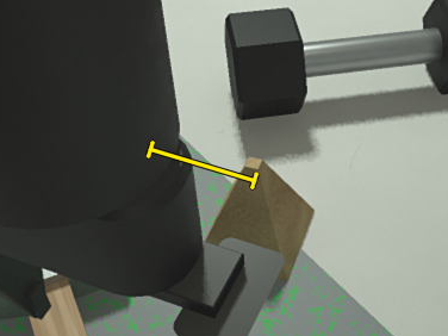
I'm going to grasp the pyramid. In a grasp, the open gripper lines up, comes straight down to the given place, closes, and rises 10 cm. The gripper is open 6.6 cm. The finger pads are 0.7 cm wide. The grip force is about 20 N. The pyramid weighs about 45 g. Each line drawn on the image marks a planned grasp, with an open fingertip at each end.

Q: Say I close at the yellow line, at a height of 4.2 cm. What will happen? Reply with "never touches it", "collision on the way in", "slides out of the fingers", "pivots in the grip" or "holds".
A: collision on the way in
